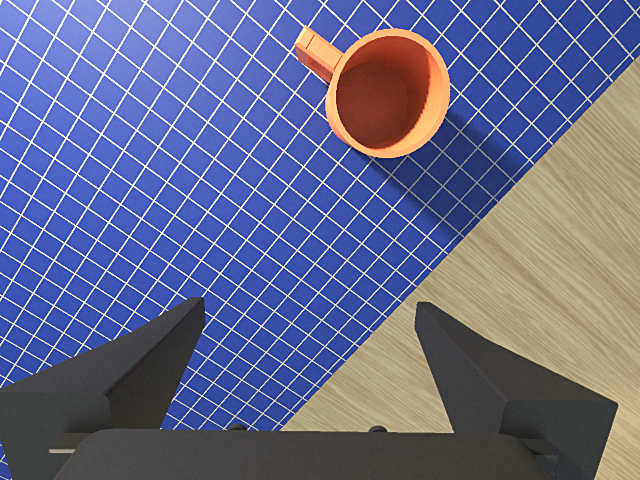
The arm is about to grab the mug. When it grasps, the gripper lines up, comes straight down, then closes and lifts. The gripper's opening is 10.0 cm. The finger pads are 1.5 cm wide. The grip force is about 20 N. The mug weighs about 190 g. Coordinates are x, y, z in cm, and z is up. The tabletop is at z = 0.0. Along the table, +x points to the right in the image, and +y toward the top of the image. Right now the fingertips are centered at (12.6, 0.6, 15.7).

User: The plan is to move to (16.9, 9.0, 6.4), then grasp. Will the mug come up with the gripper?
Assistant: Yes.

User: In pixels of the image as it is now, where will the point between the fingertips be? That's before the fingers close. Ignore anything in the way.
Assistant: (378, 126)

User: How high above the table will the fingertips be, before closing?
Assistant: 6.4 cm

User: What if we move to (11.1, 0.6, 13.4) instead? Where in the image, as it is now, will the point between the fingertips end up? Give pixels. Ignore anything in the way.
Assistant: (283, 291)

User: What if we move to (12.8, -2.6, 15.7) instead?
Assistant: (315, 369)
